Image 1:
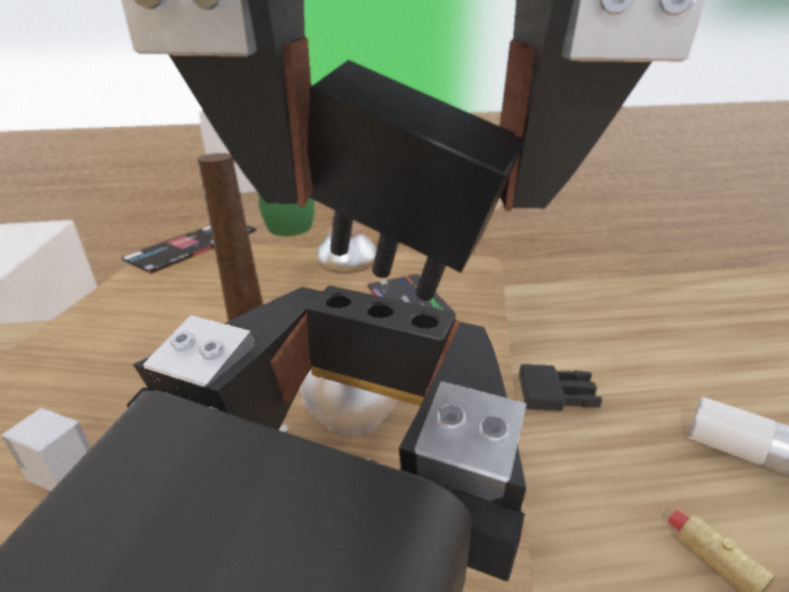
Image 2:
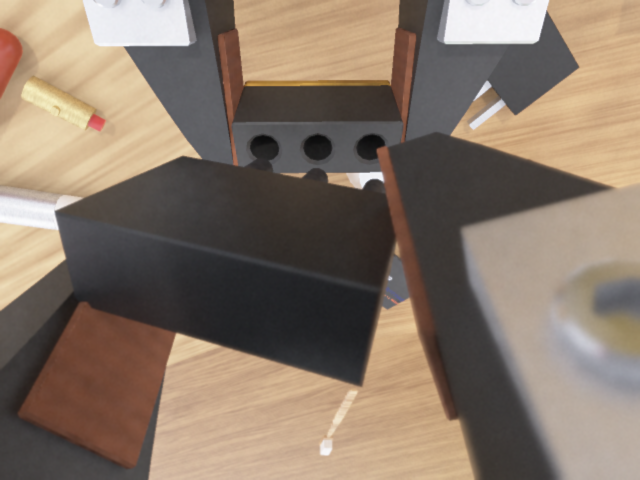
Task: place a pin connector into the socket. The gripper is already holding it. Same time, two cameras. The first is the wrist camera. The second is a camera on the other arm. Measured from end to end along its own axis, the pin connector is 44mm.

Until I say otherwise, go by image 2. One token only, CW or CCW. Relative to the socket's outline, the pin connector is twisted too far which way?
CW
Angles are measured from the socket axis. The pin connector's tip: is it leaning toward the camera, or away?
away
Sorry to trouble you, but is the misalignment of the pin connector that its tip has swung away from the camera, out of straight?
Yes
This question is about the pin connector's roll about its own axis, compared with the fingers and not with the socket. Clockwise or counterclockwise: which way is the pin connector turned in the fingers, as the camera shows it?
clockwise
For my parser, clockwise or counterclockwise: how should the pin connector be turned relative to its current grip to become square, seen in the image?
counterclockwise
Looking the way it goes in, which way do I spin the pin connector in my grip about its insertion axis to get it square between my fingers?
Counterclockwise
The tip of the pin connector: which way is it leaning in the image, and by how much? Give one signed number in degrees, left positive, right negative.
-16°
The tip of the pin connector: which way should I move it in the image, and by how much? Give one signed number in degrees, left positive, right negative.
16°
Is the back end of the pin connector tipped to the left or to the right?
left
